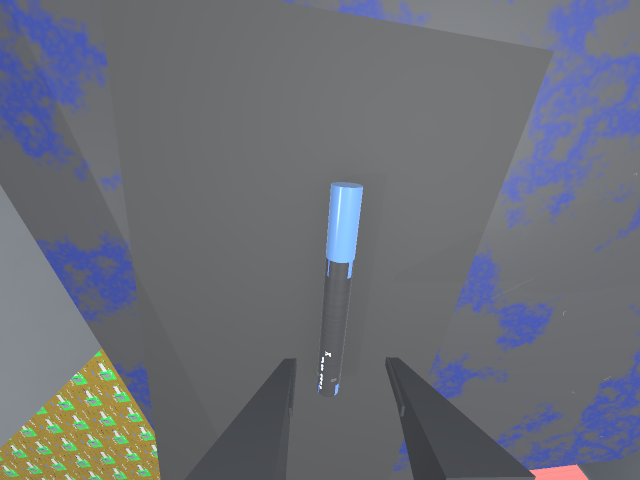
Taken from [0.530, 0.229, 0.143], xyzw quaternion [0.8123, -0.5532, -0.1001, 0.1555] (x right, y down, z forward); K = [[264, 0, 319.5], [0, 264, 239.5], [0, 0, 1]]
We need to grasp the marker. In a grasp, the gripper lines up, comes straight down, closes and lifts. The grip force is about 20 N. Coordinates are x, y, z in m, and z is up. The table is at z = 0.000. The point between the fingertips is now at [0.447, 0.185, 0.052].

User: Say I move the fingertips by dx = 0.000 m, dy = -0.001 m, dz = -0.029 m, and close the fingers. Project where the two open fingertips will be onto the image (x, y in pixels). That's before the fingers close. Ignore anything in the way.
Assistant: [301, 320] and [373, 319]

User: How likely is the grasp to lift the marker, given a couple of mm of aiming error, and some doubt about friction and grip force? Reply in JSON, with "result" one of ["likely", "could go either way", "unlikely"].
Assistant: {"result": "unlikely"}

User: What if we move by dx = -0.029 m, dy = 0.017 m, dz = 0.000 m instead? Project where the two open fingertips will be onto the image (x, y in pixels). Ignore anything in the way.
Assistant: [241, 395] and [325, 394]

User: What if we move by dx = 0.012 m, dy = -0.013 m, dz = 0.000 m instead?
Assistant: [332, 350] and [423, 349]

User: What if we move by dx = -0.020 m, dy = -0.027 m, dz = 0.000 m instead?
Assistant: [335, 405] and [417, 404]

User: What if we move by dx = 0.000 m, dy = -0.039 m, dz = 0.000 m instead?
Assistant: [375, 384] and [460, 383]

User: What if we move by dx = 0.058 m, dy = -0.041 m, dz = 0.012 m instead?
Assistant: [457, 304] and [569, 303]

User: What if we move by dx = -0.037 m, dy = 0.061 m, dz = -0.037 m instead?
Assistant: [182, 329] and [250, 328]
